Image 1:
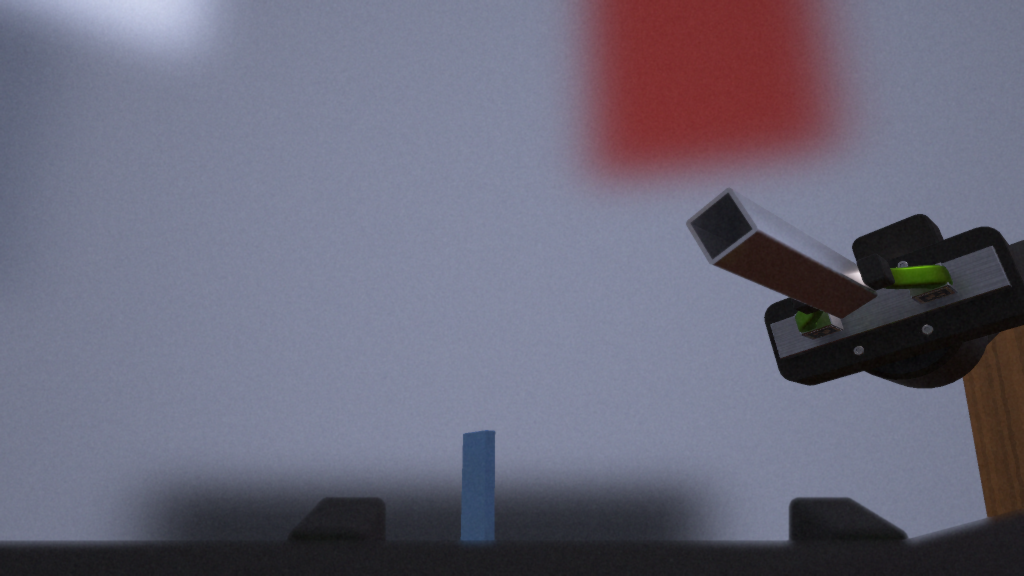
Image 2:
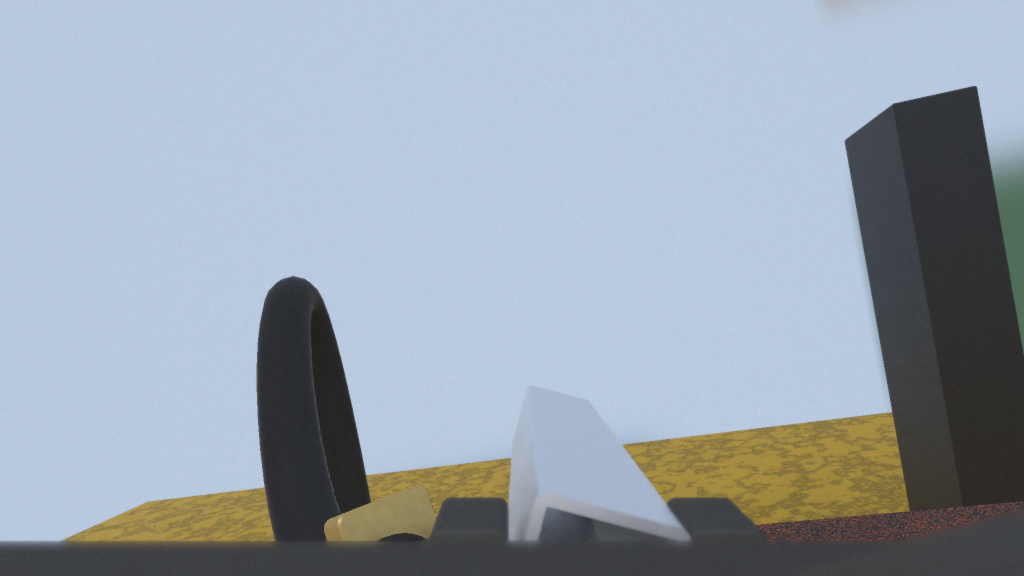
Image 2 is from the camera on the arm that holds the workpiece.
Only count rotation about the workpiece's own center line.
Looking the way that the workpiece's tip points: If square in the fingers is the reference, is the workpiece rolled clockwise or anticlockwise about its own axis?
clockwise
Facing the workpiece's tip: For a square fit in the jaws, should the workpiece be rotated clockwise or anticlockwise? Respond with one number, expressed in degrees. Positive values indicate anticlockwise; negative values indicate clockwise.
-15
